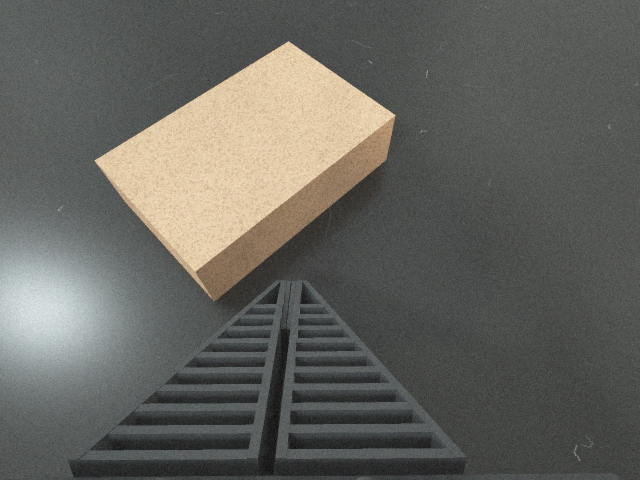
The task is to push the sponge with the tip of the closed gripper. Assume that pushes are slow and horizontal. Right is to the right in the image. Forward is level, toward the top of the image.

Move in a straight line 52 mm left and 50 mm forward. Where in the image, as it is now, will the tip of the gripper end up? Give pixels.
(167, 183)

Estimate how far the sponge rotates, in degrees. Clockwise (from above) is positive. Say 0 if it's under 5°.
41
